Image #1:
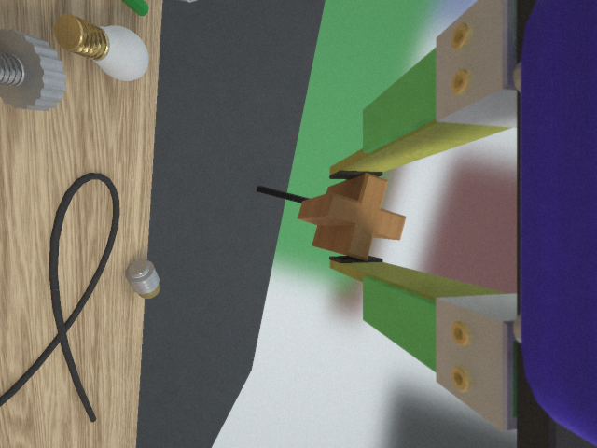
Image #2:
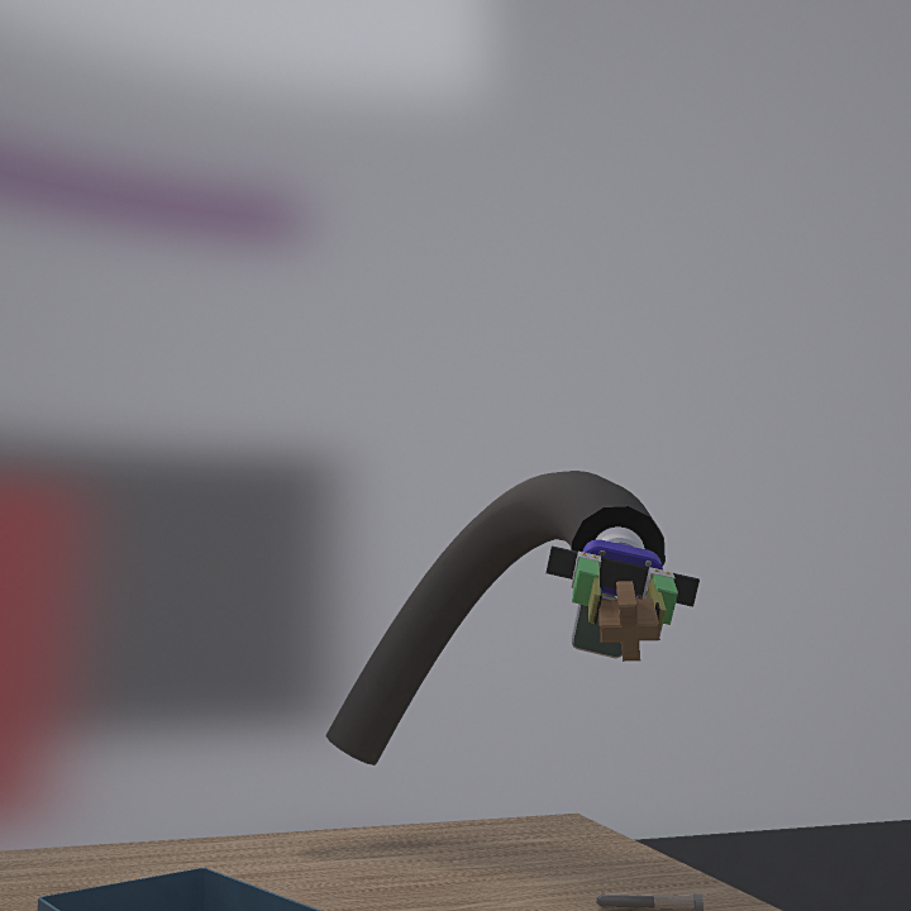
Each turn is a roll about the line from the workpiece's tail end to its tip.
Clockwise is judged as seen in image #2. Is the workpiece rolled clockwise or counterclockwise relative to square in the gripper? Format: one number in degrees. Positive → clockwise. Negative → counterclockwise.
-16
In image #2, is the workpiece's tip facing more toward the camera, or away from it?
Toward
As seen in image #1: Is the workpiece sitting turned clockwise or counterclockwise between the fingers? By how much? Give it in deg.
Clockwise, 16°
